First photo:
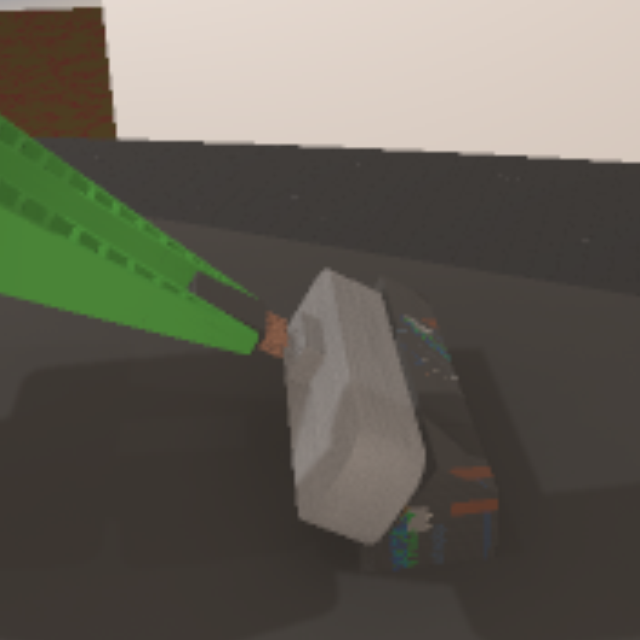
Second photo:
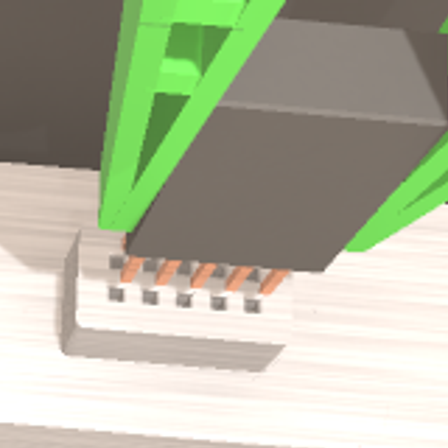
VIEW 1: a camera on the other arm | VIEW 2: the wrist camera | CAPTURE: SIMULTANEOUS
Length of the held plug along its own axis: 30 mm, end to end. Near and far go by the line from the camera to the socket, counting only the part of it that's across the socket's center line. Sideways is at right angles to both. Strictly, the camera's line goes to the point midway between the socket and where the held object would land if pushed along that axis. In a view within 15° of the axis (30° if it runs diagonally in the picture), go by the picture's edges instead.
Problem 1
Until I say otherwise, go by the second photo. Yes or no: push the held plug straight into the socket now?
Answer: Yes. It's lined up and straight, so slide it straight in.

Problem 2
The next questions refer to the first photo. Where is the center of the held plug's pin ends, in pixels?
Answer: [283, 338]

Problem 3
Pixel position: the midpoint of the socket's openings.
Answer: [293, 343]

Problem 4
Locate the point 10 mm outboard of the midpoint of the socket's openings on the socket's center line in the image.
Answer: [262, 329]

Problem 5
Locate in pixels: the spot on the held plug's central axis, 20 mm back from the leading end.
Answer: [221, 310]

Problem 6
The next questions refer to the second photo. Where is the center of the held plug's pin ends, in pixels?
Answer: [195, 267]

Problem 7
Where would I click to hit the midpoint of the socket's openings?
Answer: [185, 283]

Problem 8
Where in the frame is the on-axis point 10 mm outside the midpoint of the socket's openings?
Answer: [220, 231]

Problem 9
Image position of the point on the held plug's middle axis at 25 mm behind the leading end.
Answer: [303, 108]

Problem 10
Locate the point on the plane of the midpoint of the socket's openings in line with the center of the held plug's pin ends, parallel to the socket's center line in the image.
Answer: [185, 283]

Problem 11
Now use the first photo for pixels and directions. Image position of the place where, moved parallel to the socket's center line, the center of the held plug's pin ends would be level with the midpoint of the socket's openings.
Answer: [293, 343]

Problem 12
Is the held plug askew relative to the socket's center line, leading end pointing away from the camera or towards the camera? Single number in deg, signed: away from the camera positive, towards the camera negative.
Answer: 0
